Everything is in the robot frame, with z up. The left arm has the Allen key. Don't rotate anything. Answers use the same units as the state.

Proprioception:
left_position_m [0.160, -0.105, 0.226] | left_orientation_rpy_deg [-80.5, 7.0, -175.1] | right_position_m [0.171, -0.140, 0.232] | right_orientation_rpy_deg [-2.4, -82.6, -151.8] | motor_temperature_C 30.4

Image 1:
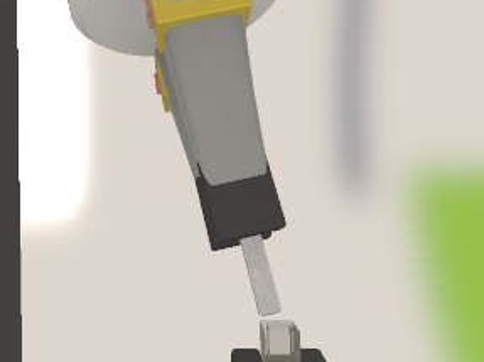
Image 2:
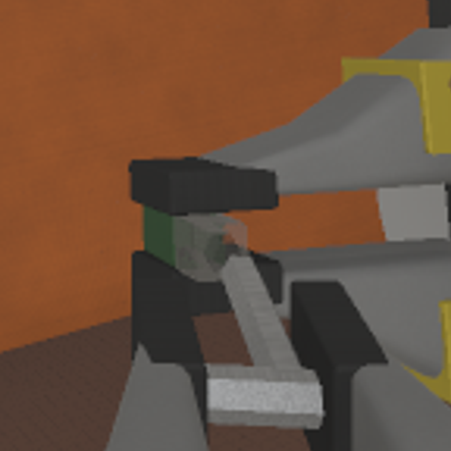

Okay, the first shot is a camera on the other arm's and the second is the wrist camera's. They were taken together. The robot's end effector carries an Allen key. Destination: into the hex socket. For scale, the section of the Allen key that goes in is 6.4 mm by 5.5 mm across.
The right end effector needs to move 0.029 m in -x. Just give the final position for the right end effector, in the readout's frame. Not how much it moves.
[0.142, -0.140, 0.232]
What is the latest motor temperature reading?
30.4 C
